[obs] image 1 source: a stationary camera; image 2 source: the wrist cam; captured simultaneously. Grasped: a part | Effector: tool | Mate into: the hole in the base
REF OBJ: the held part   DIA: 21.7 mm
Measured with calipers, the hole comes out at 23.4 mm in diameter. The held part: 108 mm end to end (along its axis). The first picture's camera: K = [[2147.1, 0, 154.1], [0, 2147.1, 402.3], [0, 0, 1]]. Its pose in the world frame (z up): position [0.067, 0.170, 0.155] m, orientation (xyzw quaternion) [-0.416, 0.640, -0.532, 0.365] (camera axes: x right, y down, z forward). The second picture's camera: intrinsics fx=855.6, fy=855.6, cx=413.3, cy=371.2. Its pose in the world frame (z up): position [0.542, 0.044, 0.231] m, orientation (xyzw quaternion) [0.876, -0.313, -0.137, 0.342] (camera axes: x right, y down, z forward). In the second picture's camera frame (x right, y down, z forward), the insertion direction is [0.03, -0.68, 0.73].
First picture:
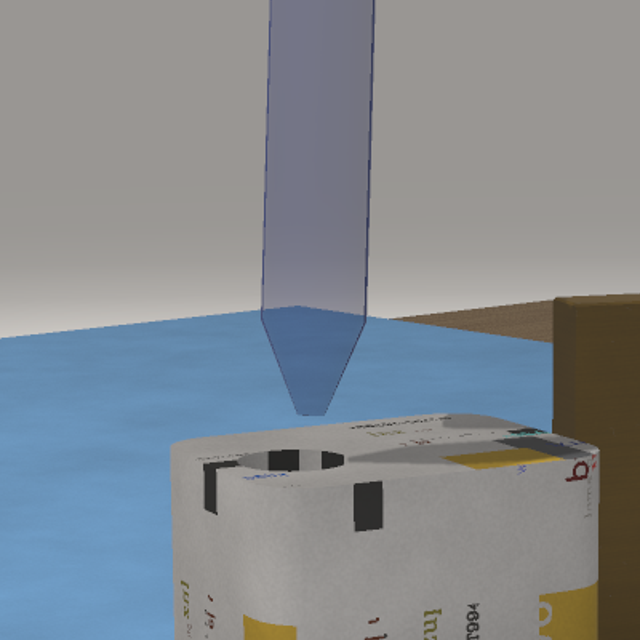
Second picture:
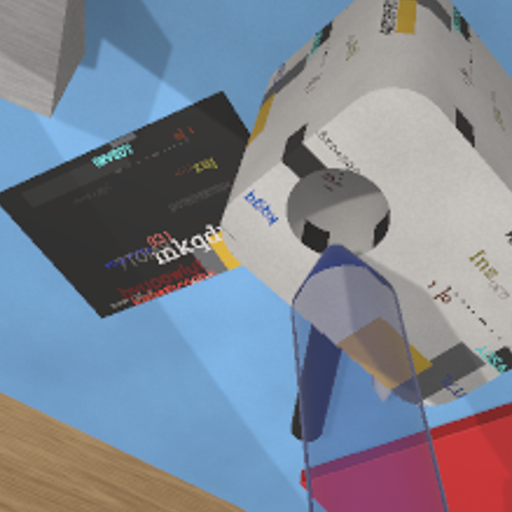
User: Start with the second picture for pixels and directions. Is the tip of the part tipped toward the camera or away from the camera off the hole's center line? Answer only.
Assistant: away
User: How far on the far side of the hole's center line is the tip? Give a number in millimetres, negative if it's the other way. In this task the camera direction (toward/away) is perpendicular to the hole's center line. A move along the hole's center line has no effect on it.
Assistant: 4
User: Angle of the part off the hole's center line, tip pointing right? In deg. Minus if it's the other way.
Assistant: -11
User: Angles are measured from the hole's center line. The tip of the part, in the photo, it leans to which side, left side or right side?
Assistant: left
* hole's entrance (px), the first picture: [293, 460]
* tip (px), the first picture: [310, 415]
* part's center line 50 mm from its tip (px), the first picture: [317, 173]
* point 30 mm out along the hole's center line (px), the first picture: [291, 316]
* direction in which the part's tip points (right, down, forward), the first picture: [-0.03, 1.00, -0.01]
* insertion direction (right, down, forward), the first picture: [0.02, 0.99, 0.17]
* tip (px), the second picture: [335, 254]
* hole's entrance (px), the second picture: [338, 215]
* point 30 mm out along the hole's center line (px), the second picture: [324, 298]
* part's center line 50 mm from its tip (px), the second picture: [362, 417]
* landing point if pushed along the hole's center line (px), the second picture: [339, 229]
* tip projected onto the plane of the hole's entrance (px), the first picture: [311, 460]
